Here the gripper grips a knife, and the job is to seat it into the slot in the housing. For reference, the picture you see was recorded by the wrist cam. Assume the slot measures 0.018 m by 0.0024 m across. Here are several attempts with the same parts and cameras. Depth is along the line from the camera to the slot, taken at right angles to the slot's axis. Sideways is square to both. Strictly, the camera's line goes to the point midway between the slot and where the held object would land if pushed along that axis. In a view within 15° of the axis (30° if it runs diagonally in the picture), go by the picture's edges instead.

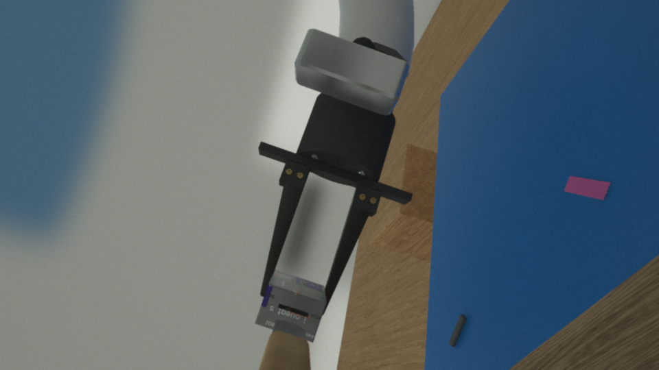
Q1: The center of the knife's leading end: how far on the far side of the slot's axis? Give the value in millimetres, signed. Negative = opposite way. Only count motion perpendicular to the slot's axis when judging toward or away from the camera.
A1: 4
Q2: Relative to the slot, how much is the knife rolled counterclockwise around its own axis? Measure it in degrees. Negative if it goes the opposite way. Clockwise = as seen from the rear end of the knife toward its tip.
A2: -0.6
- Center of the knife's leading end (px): [290, 322]
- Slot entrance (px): [293, 310]
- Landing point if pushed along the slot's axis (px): [291, 317]
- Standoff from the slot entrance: 9 mm

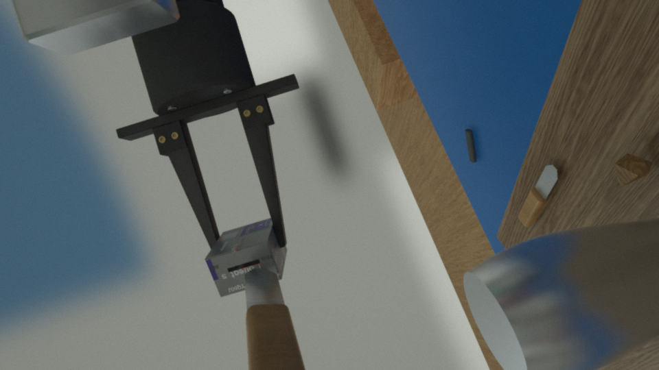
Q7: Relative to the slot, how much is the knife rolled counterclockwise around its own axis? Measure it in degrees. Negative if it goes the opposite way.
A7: -23.5
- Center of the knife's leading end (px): [259, 268]
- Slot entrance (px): [243, 265]
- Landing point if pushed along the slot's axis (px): [259, 268]
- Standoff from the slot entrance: 1 mm

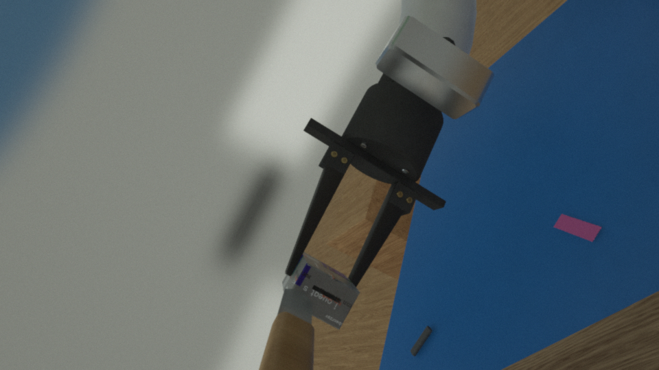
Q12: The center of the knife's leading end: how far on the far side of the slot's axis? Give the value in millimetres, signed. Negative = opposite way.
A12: -8
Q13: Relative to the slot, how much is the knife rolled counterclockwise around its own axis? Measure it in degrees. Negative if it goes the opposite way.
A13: 2.5
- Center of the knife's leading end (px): [299, 291]
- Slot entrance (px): [326, 294]
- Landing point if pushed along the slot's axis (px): [299, 291]
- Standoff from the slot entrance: 0 mm

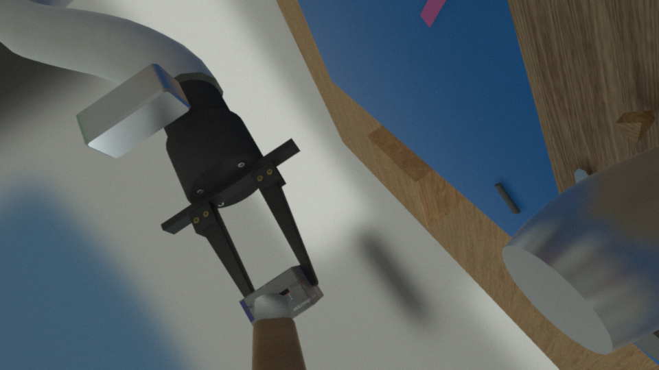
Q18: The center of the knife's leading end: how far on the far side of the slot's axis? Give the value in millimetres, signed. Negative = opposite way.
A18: 0
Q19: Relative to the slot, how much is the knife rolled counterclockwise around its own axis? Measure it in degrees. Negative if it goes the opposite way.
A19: -32.2
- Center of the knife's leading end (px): [270, 293]
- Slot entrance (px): [275, 298]
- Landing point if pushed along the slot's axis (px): [272, 293]
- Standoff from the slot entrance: 3 mm
